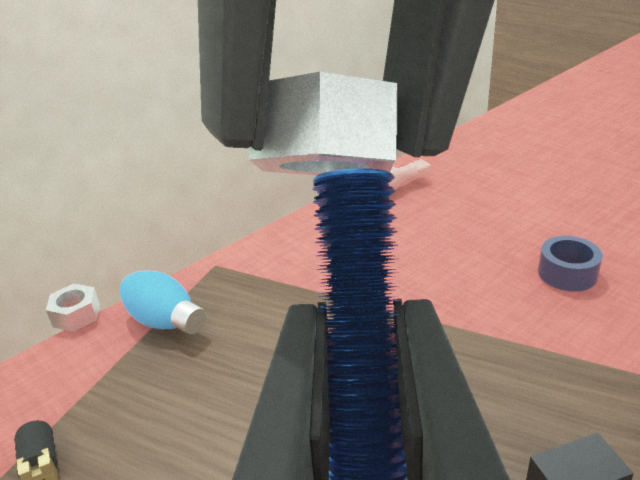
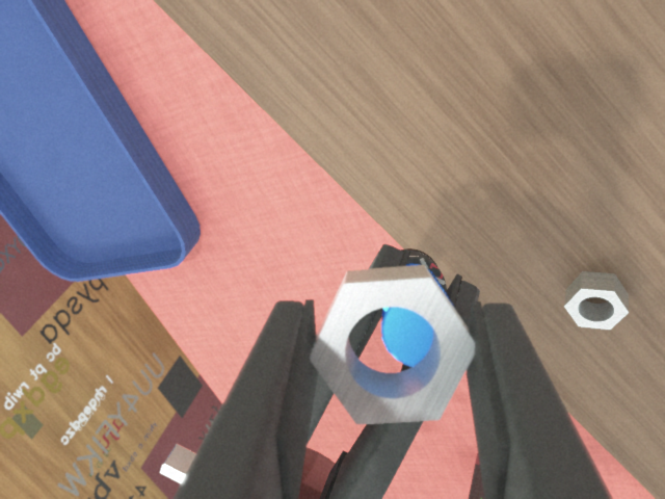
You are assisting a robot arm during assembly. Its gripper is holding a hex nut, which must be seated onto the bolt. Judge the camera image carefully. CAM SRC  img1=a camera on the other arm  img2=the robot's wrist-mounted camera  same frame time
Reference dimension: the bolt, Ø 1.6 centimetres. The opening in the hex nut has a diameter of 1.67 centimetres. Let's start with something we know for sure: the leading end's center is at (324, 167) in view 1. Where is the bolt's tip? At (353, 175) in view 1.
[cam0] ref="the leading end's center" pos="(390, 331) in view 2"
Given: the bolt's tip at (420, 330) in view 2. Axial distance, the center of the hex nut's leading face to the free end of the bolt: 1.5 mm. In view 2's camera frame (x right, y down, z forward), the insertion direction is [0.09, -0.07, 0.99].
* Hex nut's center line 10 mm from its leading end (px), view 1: (324, 113)
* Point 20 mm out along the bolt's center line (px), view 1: (348, 72)
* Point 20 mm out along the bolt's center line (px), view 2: (426, 353)
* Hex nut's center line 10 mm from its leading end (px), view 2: (392, 346)
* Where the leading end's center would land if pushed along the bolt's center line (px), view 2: (390, 330)
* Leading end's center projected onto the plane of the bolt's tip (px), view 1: (324, 174)
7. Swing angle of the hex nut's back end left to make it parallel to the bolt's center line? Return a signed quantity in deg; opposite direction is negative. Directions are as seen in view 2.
1.7
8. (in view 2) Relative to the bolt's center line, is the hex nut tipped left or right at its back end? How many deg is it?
Right, 1.7°
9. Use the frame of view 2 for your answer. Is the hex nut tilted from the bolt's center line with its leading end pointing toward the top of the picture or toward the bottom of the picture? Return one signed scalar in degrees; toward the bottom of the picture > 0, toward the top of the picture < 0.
-4.4
